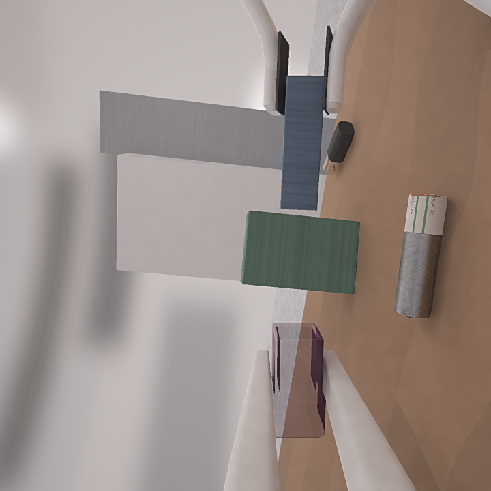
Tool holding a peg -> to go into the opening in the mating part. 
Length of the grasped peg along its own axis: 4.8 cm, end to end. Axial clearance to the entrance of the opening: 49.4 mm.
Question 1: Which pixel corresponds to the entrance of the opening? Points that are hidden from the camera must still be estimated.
(296, 330)
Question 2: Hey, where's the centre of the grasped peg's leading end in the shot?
(297, 208)
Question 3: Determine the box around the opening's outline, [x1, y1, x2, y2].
[277, 324, 318, 337]
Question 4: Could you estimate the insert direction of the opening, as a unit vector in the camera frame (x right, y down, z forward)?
[0.00, 0.99, 0.14]
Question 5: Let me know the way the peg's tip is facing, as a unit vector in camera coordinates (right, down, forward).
[-0.03, 0.99, 0.15]
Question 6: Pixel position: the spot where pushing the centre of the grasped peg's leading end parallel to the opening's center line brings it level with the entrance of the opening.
(295, 328)
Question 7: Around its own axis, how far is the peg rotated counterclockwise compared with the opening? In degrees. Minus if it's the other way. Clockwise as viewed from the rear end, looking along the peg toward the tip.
-4
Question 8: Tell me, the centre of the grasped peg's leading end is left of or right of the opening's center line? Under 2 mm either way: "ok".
ok
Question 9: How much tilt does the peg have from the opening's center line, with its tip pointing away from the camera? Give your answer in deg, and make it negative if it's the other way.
0
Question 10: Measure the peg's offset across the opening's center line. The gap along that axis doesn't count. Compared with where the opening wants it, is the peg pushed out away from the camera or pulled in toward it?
Pushed out
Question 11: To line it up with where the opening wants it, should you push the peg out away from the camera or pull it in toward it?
Pull in
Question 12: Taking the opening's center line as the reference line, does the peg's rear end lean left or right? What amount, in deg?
Right, 2°
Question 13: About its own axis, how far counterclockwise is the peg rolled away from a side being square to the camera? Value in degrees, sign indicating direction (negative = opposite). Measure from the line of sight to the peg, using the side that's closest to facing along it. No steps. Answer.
4
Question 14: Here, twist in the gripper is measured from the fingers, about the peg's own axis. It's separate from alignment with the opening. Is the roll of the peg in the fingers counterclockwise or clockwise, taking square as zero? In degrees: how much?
Counterclockwise, 16°
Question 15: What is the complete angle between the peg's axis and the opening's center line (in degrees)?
2°
